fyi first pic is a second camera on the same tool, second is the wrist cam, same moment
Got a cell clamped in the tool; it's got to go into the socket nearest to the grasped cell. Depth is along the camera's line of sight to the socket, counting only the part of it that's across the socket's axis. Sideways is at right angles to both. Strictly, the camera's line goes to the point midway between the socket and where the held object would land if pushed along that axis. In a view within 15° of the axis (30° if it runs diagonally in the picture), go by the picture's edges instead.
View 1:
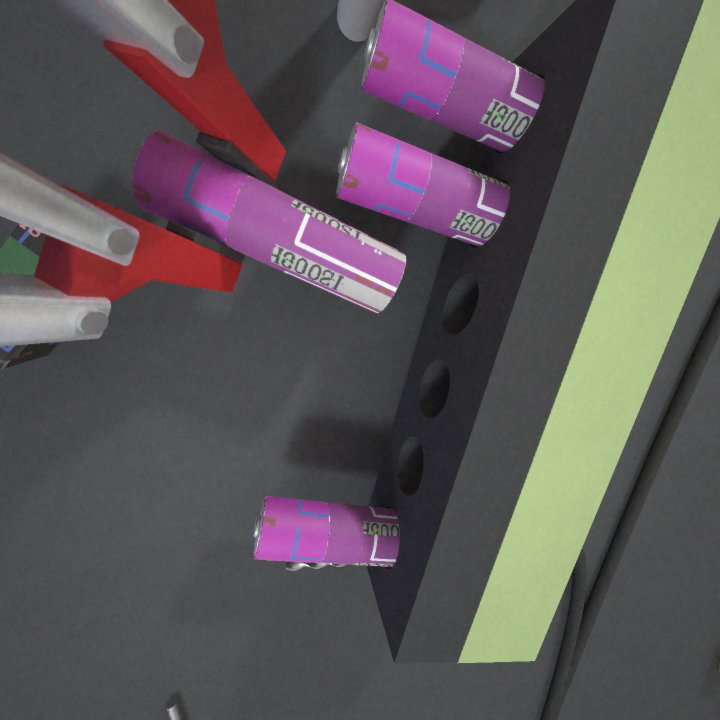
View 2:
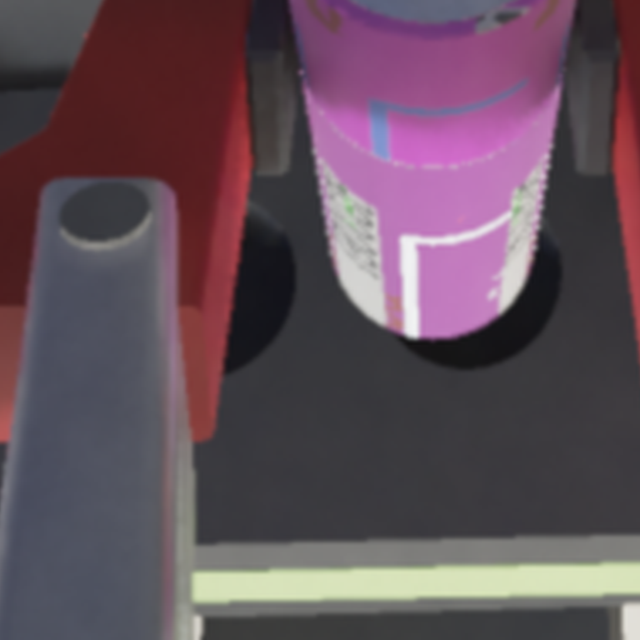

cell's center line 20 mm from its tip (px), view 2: [432, 160]
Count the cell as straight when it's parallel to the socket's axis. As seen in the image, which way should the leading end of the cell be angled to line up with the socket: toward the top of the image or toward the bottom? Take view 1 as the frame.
top
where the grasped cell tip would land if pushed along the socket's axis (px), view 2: [469, 304]
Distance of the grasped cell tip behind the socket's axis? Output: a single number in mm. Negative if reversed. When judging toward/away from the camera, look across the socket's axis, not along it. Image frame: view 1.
-3.2
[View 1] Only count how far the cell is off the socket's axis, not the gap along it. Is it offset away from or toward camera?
Toward
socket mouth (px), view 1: [458, 305]
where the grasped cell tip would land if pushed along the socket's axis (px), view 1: [464, 305]
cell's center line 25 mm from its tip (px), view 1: [309, 245]
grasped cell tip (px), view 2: [432, 236]
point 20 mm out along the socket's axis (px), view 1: [401, 288]
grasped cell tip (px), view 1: [390, 284]
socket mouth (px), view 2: [467, 273]
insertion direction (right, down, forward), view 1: [0.94, 0.21, 0.25]
